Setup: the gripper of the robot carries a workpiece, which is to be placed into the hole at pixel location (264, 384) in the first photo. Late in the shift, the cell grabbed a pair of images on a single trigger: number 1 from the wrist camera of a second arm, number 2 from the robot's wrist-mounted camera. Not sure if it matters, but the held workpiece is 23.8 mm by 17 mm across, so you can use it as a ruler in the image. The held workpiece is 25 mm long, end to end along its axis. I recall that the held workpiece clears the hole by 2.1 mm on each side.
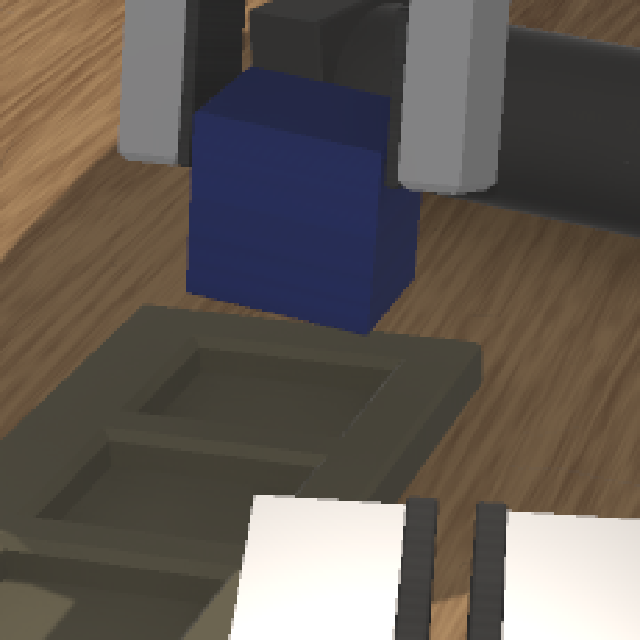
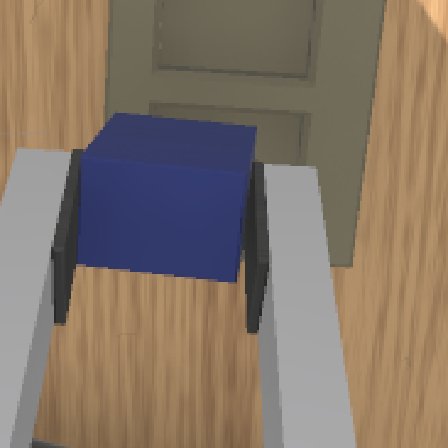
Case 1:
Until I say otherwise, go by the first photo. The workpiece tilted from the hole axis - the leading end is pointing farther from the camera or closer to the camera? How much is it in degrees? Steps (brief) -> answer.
Leading end at [301, 287]
20 mm back along its center line: [311, 142]
If it were straight, that would be at [292, 138]
The difference has a component of 3.5 px closer to the camera
At about 2.93 px/mm, that's 3.5 / 2.93 = 1.2 mm
Its back end leans asin(1.2 / 20) = 3° that way, so its leading end points farther from the camera
So: Farther, 3 deg

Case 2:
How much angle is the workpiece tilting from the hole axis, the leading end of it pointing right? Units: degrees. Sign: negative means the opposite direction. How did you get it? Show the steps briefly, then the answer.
Leading end at [301, 287]
20 mm back along its center line: [311, 142]
If it were straight, that would be at [292, 138]
The difference has a component of 18.9 px right
At about 8.27 px/mm, that's 18.9 / 8.27 = 2.3 mm
Its back end leans asin(2.3 / 20) = 7° that way, so its leading end points left
So: -7

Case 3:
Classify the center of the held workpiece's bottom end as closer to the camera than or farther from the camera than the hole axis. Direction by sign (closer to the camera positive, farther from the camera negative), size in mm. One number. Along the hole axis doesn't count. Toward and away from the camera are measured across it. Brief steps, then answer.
The first photo: leading end at [301, 287], hole at [264, 384]
The second photo: leading end at [182, 166], hole at [226, 166]
Let g be the gap along the axis, d the offset away from the first photo's camera, and s the offset to the right in the first photo
s ≈ 5.5 mm
In the first photo it looks 11.8 mm out along the axis: 0.9 g + 0.44 d = 11.8
In the second photo it looks -0.8 mm out along the axis: 0.34 g + 0.92 d + 0.21 s = -0.8
Solving: g = 17.3 mm, d = -8.5 mm
So: +8.5
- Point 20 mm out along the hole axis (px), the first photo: [254, 244]
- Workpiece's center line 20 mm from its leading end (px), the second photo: [164, 209]
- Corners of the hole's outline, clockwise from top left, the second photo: [155, 108], [304, 118], [293, 222], [149, 213]
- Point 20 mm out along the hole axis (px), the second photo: [230, 206]
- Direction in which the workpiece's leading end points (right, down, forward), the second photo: [0.07, -0.27, 0.96]
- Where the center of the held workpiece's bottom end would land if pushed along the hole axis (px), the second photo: [183, 135]
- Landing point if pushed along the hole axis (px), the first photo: [309, 410]
